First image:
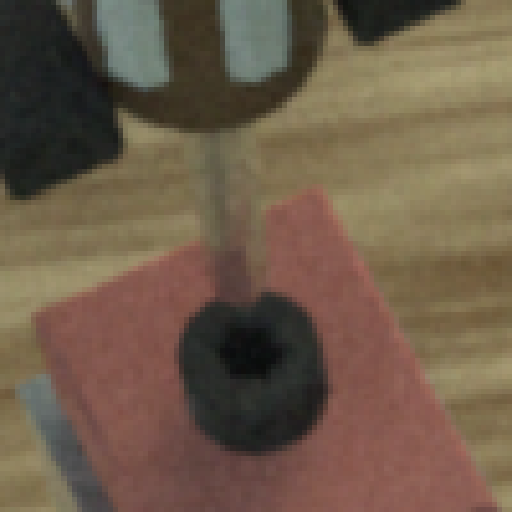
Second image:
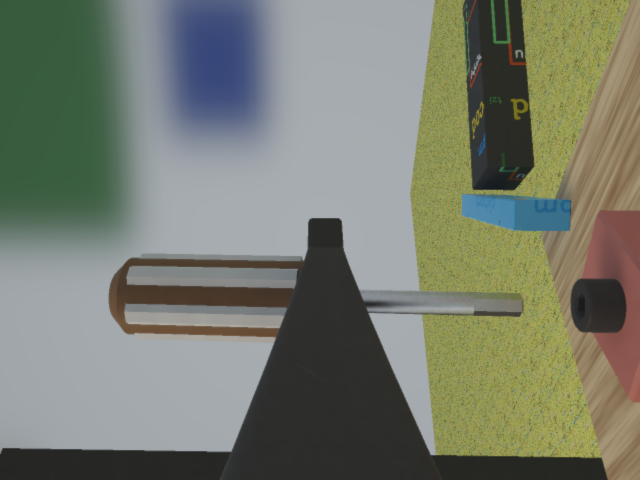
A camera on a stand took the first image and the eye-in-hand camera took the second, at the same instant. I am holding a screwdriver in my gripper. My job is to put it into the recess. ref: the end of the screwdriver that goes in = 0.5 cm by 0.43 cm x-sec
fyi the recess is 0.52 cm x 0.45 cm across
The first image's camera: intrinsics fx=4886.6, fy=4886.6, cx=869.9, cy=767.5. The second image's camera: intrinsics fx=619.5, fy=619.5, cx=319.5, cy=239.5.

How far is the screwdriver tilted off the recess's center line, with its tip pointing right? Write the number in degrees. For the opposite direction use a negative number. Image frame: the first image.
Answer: -2
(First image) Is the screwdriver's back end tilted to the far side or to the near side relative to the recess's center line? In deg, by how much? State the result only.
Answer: 3 degrees to the near side
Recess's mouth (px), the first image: (248, 349)
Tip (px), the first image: (239, 279)
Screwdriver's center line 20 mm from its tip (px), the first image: (221, 155)
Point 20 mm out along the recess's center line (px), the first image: (220, 223)
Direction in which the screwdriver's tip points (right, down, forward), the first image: [-0.06, 0.35, 0.94]
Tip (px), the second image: (521, 305)
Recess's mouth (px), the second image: (579, 305)
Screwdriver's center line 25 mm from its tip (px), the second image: (400, 302)
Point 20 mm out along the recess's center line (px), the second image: (482, 304)
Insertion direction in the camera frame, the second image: [1.00, 0.01, -0.03]
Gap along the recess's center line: 11.8 mm
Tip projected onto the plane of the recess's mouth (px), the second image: (578, 305)
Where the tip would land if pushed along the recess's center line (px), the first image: (255, 352)
